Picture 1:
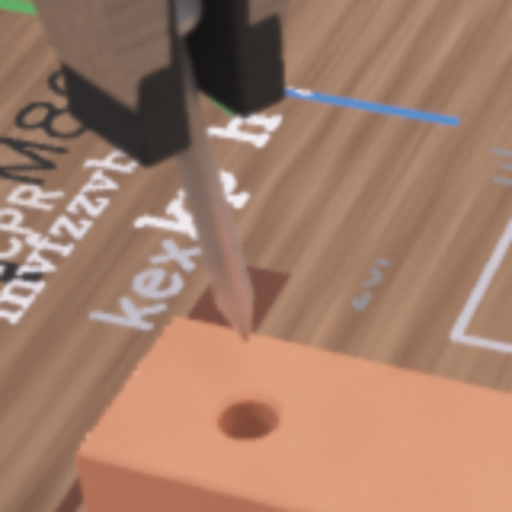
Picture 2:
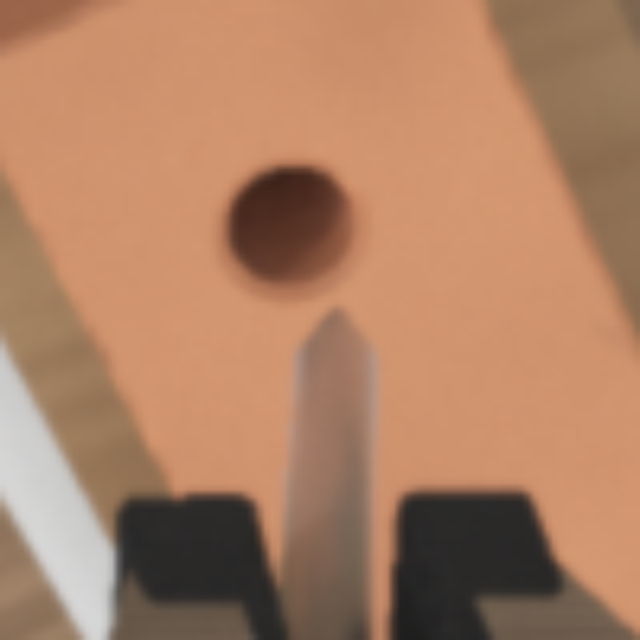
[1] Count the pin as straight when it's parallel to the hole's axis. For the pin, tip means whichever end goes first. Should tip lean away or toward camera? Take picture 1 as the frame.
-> toward

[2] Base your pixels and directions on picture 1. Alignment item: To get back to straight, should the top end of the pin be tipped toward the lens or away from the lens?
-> The top end should be tipped 5° away from the lens.

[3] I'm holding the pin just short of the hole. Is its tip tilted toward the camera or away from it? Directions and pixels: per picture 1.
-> Away from the camera.

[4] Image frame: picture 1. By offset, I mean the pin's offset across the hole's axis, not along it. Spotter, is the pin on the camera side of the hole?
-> No

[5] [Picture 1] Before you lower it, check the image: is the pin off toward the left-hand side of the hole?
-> No

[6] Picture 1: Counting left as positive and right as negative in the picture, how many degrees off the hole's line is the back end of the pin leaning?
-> 7°
